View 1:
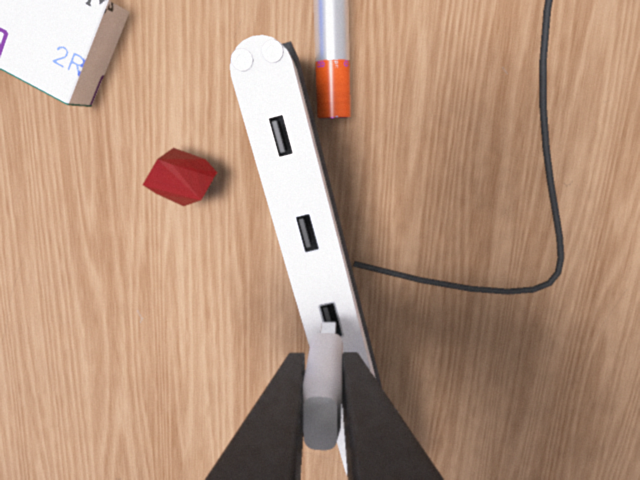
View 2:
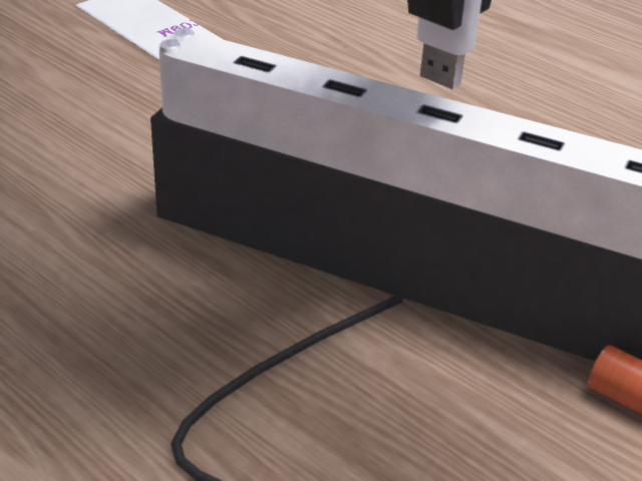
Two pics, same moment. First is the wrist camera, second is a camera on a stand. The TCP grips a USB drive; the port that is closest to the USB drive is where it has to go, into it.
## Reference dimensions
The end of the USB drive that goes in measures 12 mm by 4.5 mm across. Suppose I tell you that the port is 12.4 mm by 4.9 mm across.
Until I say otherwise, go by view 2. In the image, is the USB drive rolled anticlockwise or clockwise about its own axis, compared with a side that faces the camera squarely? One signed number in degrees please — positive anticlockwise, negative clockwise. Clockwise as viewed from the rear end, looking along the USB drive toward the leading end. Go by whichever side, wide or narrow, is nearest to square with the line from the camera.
-31

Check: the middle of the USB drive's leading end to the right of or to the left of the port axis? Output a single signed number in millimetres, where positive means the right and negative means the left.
-1.1

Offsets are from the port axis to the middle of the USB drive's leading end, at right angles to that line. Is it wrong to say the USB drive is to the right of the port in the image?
Yes

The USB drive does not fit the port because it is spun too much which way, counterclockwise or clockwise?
clockwise

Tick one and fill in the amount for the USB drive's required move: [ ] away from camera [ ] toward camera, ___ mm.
Toward camera, 1.5 mm

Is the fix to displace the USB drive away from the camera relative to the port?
No
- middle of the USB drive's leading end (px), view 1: (328, 339)
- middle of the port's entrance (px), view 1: (331, 320)
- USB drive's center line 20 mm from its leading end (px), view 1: (325, 373)
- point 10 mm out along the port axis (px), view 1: (331, 334)
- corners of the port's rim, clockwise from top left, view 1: (319, 305), (333, 302), (342, 335), (328, 338)
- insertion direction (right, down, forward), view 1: [0.02, -0.24, 0.97]
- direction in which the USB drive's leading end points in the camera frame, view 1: [0.07, -0.26, 0.96]
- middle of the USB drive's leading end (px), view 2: (440, 80)
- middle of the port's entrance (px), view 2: (439, 114)
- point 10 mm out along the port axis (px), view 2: (443, 84)
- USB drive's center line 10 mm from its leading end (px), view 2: (444, 49)
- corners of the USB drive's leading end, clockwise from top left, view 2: (419, 76), (427, 71), (461, 85), (452, 90)
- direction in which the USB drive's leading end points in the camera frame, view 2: [-0.06, 0.82, 0.57]
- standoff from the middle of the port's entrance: 10.3 mm
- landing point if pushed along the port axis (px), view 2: (436, 111)
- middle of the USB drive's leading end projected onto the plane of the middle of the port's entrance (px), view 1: (329, 325)

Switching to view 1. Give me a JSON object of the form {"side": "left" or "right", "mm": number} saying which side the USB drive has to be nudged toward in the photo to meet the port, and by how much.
{"side": "right", "mm": 0.7}

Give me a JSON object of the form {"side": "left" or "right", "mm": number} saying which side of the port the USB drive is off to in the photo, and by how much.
{"side": "left", "mm": 0.7}

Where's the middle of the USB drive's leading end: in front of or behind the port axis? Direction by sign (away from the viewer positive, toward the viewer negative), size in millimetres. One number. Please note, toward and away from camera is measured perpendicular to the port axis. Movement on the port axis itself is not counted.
+1.7
